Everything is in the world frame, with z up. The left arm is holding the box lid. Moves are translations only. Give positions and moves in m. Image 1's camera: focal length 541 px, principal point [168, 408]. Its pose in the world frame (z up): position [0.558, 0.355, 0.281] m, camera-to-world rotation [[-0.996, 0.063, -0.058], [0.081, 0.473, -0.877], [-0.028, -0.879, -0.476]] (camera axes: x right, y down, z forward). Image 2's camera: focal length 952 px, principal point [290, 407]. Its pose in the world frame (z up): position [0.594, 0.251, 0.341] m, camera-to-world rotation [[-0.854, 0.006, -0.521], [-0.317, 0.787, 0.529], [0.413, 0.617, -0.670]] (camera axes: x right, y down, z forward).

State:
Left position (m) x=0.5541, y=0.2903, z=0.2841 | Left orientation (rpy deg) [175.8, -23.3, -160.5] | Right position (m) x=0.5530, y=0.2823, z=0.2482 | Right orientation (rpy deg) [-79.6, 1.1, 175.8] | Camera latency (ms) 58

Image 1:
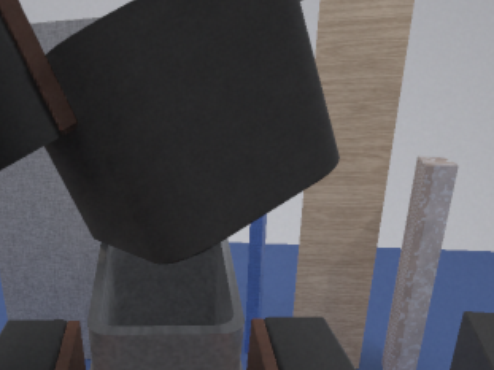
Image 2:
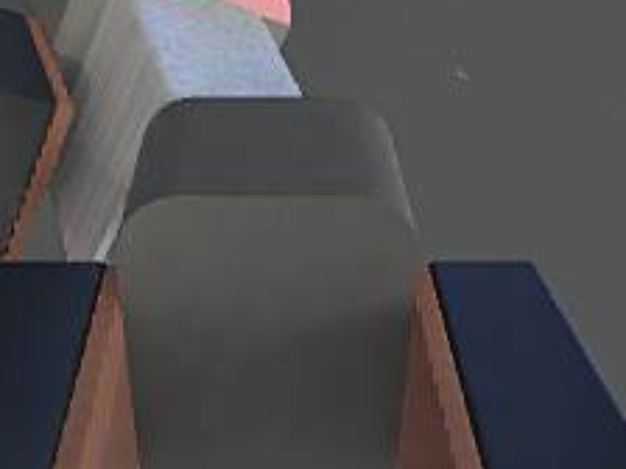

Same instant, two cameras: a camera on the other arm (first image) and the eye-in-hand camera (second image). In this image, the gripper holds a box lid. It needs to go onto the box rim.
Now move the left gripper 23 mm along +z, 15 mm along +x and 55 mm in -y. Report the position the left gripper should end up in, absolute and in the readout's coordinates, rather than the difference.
x=0.5691, y=0.2353, z=0.3071
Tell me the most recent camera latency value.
58 ms
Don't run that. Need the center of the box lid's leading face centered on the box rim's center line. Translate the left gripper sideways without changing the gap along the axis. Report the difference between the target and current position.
x=0.0042, y=0.0025, z=-0.0006
